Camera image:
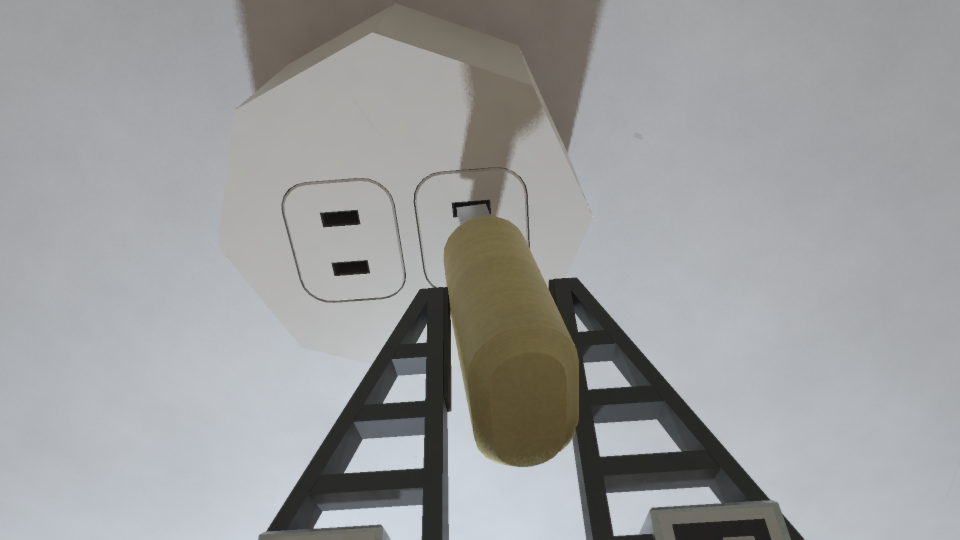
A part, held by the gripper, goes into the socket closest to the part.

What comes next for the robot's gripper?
Tilt the part's tail end 8° left, pivoting on its tip. Shift the part 2 mm away from the camera. Then guide it straight in.

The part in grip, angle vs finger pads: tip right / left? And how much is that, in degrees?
8° left

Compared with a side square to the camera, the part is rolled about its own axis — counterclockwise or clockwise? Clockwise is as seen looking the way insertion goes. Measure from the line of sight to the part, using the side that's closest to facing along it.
clockwise

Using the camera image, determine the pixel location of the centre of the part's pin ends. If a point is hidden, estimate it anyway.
(473, 234)

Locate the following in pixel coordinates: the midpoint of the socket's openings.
(473, 234)

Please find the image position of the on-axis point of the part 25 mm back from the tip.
(492, 295)

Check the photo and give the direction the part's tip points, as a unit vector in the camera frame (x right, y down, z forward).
[-0.15, -0.50, 0.86]

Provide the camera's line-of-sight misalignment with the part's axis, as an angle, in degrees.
28

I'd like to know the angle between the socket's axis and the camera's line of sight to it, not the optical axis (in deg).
27

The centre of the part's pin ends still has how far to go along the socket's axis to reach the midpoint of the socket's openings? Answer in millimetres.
4 mm

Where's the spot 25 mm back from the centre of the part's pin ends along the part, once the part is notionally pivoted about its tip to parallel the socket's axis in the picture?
(474, 296)

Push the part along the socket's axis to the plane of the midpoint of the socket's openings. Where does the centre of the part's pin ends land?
(473, 227)

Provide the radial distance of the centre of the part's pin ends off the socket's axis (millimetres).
2
